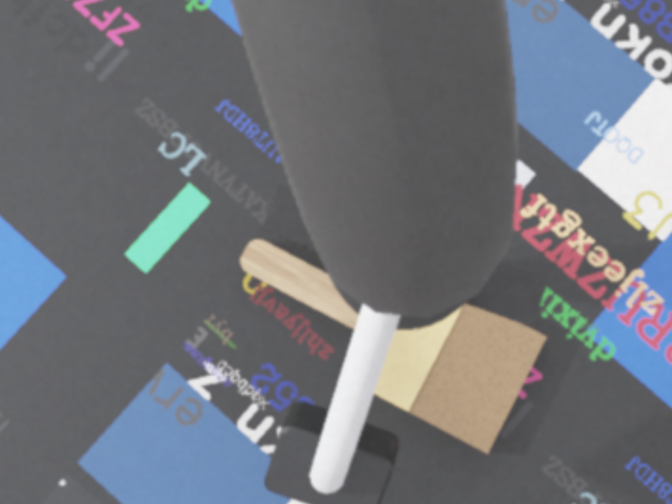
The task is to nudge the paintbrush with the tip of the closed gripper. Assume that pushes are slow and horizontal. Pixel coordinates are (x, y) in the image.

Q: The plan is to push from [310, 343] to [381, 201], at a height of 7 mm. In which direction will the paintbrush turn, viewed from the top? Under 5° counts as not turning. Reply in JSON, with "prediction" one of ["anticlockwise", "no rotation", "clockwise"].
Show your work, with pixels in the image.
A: In the image, it goes mostly up.
The center of mass is at [411, 339].
The push's line passes left of the center of mass.
Pushing up, left of the center of mass, turns it clockwise.
Answer: {"prediction": "clockwise"}
